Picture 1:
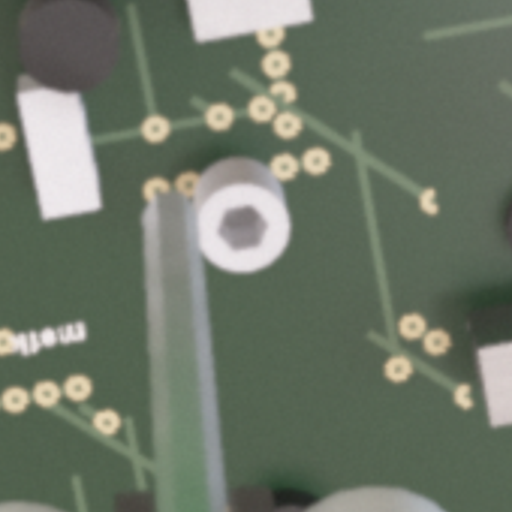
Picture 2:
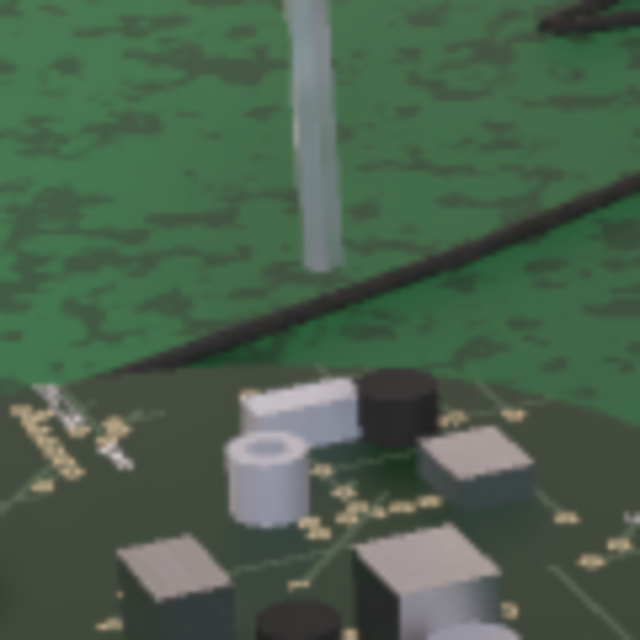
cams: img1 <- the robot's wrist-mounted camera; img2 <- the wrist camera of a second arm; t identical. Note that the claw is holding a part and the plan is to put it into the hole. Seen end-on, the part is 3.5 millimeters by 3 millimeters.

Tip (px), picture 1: (170, 212)
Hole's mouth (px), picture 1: (242, 228)
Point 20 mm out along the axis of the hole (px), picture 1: (262, 352)
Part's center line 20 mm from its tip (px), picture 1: (180, 348)
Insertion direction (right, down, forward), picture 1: [-0.01, -0.24, 0.97]
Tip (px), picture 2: (323, 266)
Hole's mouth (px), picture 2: (267, 448)
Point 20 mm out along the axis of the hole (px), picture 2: (253, 207)
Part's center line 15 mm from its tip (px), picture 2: (311, 85)
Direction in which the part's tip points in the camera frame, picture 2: [0.07, 0.97, 0.23]
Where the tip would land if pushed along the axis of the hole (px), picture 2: (330, 412)
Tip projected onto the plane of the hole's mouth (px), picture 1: (163, 144)
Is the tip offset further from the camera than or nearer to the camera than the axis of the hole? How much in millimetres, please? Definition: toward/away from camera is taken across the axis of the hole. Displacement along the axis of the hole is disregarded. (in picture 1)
Nearer, 6.8 mm
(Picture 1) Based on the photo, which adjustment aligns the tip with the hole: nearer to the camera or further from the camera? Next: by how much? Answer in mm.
Further, 6.8 mm
